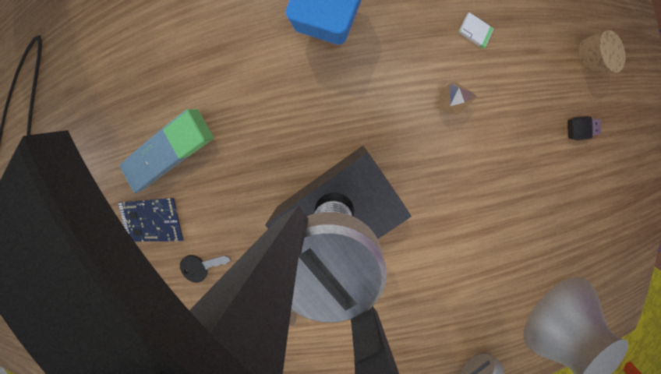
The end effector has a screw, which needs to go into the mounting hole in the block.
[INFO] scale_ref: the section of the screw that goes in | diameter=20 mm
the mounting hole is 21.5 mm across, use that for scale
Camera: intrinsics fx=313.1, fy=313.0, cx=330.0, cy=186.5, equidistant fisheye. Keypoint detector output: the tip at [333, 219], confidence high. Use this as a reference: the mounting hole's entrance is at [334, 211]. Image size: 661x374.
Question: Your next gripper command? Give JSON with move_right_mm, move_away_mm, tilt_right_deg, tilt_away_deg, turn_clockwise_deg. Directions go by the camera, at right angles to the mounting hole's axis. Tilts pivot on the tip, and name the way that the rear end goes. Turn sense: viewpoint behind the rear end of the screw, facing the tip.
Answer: {"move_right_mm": 0.3, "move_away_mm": 0.4, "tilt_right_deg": 0, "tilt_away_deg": 0, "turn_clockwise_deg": 0}
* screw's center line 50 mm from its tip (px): [329, 267]
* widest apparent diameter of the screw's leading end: 36 px
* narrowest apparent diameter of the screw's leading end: 34 px
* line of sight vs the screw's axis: 20 degrees
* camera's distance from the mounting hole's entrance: 16.9 cm
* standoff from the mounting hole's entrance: 14 mm
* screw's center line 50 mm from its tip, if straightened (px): [329, 267]
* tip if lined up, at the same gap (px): [333, 220]
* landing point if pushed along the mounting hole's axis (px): [333, 210]
